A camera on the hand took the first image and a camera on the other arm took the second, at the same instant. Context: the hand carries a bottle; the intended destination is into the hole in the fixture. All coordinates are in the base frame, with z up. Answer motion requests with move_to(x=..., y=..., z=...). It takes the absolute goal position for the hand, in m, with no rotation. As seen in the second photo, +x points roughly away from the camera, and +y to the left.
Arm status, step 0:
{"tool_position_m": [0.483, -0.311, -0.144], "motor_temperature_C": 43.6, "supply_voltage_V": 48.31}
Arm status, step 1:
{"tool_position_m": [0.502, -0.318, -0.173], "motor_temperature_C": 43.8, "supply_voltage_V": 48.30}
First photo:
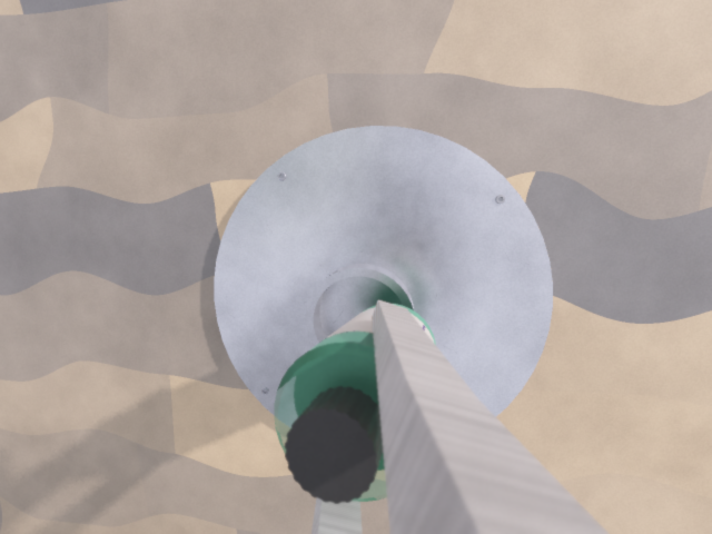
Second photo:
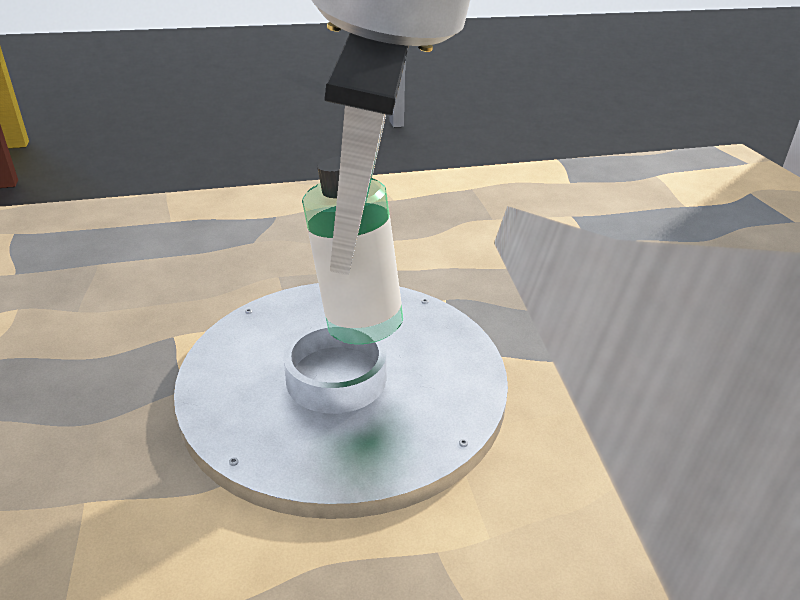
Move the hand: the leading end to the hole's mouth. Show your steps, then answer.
Now at [0.502, -0.318, -0.173]
Move by [0.003, 0.015, -0.018]
x: 0.502 + 0.003 = 0.505
y: -0.318 + 0.015 = -0.303
z: -0.173 - 0.018 = -0.191
So: move_to(x=0.505, y=-0.303, z=-0.191)
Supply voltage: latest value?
48.30 V
